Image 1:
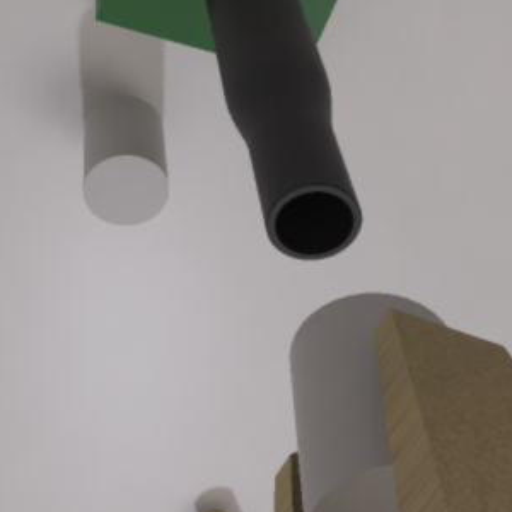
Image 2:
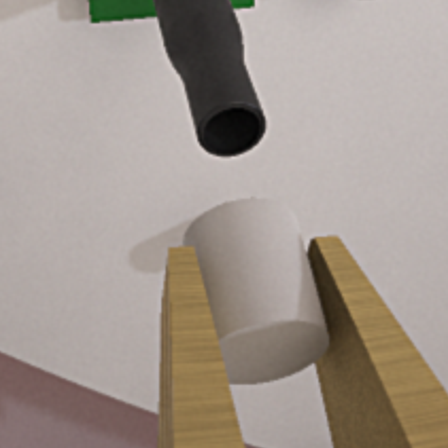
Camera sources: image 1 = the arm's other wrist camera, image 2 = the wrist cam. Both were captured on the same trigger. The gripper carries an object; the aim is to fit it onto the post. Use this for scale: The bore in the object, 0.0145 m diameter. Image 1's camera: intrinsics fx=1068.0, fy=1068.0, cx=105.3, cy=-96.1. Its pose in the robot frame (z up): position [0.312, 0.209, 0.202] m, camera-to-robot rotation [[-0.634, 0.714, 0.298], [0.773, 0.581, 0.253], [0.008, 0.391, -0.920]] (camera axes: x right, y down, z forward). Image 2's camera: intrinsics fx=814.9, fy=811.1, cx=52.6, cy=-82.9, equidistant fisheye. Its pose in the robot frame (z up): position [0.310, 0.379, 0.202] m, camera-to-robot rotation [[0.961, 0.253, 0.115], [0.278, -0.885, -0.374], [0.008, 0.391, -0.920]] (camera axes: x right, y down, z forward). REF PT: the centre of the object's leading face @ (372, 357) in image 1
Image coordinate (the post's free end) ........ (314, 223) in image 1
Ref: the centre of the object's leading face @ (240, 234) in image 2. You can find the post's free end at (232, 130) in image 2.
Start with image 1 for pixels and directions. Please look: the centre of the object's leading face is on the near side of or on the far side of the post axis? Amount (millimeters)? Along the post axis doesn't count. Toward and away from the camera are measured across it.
near side, 3.0 mm
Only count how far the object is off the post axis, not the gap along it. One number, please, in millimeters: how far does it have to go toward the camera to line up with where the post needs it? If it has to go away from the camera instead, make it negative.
-3.0 mm
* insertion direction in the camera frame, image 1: [-0.01, -0.39, 0.92]
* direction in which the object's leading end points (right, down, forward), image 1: [0.09, -0.35, 0.93]
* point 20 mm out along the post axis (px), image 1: (344, 330)
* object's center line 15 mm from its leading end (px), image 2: (255, 308)
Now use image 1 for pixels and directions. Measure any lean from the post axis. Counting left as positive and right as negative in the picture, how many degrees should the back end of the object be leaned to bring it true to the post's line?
-4.6°
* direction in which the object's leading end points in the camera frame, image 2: [0.00, -0.49, 0.87]
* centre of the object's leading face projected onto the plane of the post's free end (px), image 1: (325, 203)
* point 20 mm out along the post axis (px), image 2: (253, 200)
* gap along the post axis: 27.8 mm
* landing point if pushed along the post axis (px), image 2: (212, 132)
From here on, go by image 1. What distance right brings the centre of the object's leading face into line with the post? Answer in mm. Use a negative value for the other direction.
-2.3
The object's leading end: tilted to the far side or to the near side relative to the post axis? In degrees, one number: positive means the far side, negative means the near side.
4.3
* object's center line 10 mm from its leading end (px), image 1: (385, 426)
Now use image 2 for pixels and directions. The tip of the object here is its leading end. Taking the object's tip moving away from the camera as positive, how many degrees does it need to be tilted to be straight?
5.8°
